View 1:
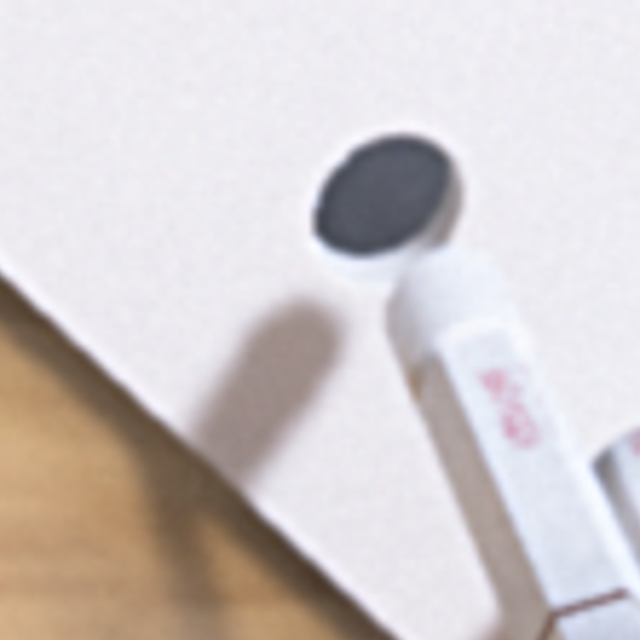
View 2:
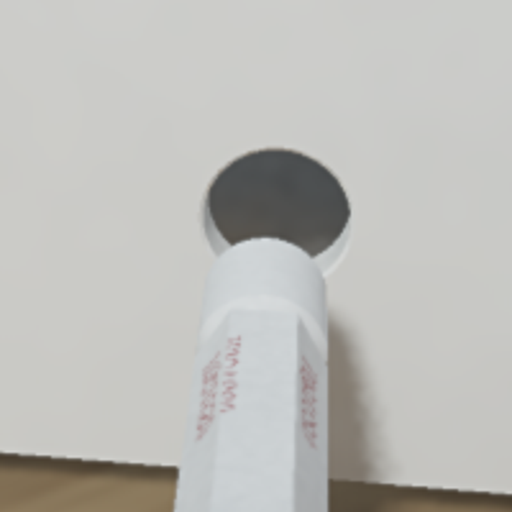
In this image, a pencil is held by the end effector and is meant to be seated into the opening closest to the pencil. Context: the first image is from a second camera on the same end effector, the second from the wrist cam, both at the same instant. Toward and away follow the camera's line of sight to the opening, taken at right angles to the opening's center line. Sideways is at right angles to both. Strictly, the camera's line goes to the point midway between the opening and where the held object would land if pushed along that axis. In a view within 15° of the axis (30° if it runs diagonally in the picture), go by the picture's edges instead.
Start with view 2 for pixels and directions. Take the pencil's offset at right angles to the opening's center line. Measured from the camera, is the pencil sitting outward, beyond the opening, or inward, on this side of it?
Inward

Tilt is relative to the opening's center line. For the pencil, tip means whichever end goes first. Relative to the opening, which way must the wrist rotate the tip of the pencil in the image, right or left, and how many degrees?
Right, 2 degrees

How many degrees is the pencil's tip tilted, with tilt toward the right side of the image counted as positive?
-2°

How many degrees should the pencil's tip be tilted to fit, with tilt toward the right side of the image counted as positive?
2°
